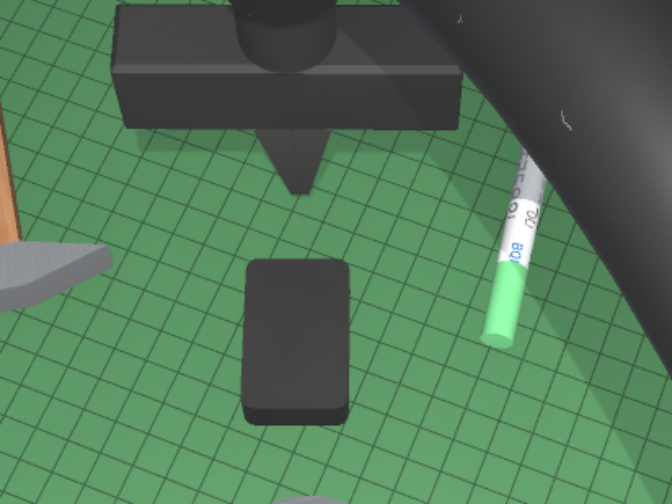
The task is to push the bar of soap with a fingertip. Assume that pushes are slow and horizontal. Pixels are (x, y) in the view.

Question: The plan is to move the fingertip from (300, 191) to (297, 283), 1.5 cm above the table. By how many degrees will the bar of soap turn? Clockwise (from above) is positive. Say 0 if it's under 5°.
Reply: 0
